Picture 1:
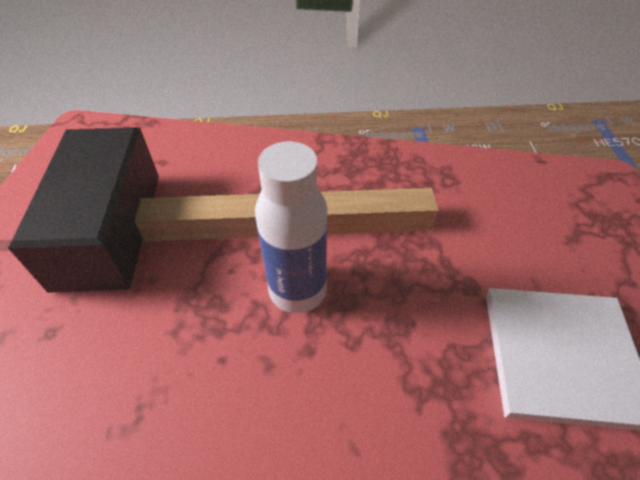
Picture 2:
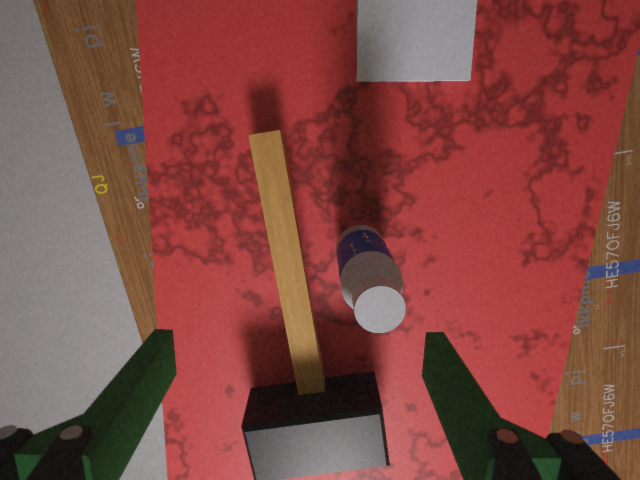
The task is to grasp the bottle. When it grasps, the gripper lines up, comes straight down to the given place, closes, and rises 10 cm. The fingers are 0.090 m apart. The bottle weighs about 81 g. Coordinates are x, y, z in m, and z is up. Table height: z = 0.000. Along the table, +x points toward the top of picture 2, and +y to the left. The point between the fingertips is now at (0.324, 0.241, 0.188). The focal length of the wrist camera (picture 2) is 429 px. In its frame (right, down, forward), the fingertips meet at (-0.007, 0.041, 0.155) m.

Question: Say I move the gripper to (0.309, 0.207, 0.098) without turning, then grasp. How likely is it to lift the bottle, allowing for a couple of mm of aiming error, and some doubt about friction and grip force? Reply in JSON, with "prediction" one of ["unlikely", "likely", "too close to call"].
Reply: {"prediction": "likely"}
